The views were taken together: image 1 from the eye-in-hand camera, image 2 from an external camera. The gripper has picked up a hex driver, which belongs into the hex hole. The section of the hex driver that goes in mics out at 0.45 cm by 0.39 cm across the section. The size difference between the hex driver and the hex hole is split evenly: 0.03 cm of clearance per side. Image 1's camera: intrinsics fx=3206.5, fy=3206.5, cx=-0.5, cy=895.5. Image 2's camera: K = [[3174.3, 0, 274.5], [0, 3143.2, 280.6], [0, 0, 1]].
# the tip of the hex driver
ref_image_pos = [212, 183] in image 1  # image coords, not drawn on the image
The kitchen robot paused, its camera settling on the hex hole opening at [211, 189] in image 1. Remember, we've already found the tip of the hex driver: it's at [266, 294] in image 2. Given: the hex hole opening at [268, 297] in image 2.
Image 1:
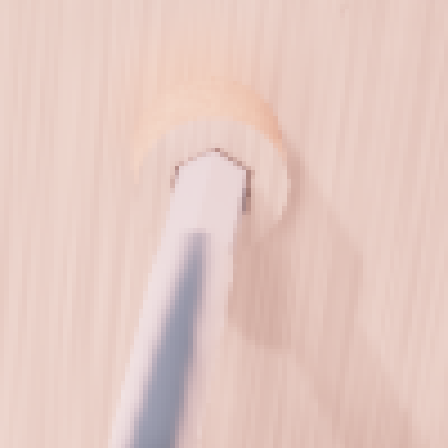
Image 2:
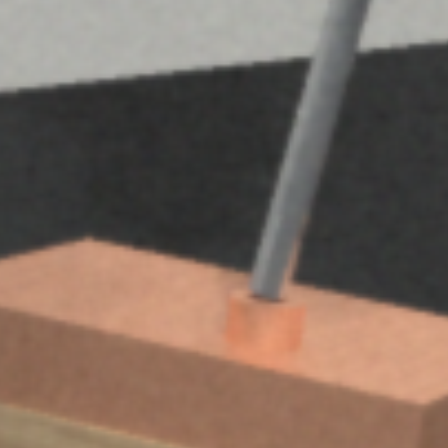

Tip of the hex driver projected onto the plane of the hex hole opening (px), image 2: [266, 298]
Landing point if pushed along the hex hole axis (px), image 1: [212, 180]
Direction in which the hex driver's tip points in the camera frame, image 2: [-0.26, 0.93, 0.24]
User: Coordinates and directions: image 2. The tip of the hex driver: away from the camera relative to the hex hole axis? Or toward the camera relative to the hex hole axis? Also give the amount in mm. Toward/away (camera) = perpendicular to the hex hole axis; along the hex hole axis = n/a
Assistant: Toward, 0.5 mm
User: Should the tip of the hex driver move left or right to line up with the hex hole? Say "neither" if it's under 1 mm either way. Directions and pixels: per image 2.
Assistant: neither
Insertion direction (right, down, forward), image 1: [0.00, -0.62, 0.78]
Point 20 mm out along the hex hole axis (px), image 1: [230, 356]
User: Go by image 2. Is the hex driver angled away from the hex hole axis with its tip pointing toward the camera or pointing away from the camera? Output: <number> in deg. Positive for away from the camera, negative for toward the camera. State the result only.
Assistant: +2
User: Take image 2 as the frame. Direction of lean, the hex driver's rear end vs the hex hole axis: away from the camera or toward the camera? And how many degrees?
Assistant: Toward, 2 degrees
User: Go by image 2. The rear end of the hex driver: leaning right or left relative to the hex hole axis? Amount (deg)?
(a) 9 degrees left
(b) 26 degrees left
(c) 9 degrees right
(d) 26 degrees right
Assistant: c
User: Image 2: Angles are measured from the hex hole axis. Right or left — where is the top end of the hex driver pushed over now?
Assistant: It is pushed over to the right.
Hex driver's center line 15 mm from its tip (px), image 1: [184, 309]
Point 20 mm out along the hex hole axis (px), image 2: [288, 129]
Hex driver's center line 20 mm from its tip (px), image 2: [312, 132]
